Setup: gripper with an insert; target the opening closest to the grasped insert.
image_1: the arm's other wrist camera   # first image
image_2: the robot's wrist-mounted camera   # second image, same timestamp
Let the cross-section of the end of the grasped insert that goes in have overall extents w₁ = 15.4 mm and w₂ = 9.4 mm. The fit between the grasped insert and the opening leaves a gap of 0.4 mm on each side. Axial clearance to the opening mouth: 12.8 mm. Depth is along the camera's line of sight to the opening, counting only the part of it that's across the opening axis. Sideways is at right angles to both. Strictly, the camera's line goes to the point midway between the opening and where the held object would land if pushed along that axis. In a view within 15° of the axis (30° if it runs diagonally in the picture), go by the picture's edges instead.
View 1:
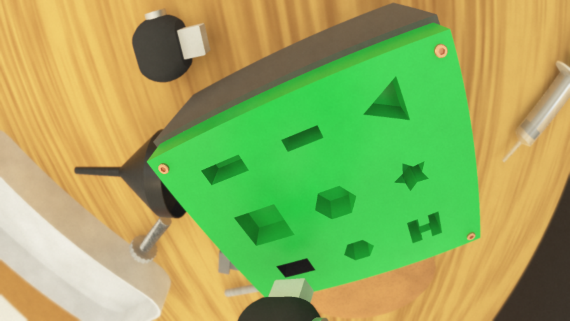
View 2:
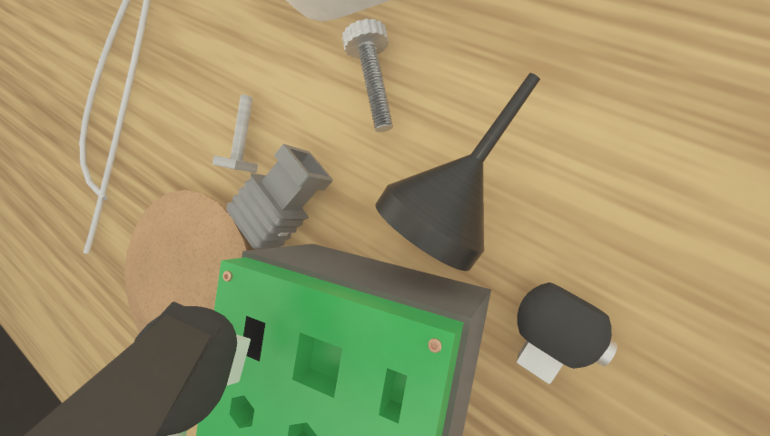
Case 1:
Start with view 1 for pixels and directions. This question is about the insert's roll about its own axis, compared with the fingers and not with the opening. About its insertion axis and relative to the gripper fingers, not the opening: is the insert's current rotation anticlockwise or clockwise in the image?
anticlockwise
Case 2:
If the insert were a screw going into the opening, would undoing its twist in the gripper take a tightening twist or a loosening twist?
It would take a tightening twist of 31 degrees.
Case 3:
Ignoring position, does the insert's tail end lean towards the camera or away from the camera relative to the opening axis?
Away
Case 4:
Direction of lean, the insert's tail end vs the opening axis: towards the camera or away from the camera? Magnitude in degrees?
Away, 2°
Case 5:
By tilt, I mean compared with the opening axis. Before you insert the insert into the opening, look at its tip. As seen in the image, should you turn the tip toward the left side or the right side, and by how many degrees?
The left side, 14 degrees
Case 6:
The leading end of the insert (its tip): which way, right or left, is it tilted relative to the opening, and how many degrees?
Right, 14°
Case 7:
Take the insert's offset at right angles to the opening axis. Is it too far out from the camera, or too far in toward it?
Too far in toward the camera, 4.3 mm.
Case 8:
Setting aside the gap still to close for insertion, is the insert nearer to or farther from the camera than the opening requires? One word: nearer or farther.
nearer
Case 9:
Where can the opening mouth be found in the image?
[295, 268]
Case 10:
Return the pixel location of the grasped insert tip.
[294, 285]
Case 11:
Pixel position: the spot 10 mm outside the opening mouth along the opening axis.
[295, 285]
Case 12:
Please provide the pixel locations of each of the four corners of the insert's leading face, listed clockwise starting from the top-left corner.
[276, 279], [304, 278], [313, 289], [285, 291]
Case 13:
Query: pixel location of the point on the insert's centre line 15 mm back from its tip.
[284, 313]
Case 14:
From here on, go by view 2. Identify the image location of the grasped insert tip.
[235, 356]
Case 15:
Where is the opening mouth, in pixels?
[252, 338]
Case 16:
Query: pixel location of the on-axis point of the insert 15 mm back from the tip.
[205, 362]
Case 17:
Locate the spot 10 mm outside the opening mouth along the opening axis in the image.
[233, 346]
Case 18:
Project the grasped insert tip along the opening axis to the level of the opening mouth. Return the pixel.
[259, 345]
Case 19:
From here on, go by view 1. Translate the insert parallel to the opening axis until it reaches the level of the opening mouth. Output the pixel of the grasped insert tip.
[295, 262]
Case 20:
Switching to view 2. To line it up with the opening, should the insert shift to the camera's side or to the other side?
the other side
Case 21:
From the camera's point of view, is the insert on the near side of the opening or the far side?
The near side.
